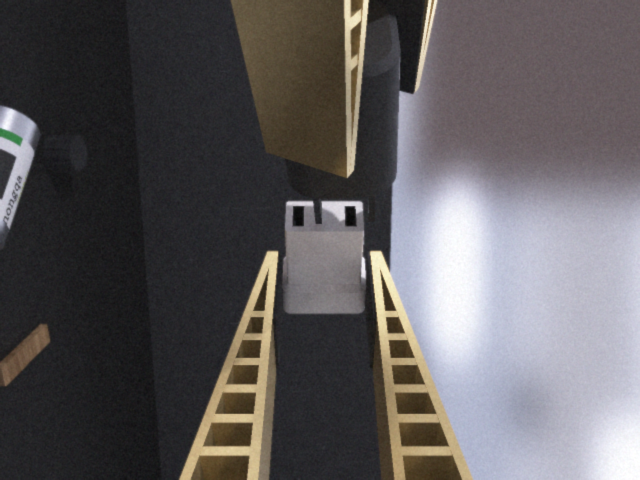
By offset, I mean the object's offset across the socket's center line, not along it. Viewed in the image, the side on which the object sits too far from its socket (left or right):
Right
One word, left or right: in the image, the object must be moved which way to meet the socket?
left
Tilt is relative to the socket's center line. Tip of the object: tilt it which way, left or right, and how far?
4° to the left
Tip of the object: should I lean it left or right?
Left.
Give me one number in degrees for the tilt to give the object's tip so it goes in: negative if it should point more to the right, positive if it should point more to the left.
+4°
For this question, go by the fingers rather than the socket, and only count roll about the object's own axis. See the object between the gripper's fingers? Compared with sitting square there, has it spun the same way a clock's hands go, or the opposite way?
It has spun the opposite way to a clock's hands, by 27°.
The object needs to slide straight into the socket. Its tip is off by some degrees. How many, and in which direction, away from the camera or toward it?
6 degrees, away from the camera.
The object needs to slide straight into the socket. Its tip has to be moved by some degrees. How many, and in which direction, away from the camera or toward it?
6 degrees, toward the camera.
